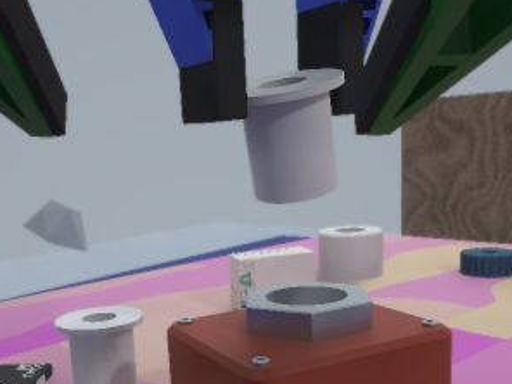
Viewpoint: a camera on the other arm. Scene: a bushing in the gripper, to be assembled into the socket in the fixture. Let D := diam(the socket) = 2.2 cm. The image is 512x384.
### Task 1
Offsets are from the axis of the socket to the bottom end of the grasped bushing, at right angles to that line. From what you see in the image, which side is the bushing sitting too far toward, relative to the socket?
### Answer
The left
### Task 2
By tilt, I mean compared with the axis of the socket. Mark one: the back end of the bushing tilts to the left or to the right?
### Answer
left
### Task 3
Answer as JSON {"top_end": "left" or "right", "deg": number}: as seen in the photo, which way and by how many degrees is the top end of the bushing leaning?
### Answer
{"top_end": "left", "deg": 5}
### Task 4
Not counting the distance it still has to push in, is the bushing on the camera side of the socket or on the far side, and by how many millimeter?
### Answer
On the camera side, 3 mm.
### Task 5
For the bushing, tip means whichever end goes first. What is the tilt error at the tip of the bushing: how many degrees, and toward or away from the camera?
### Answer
13° away from the camera
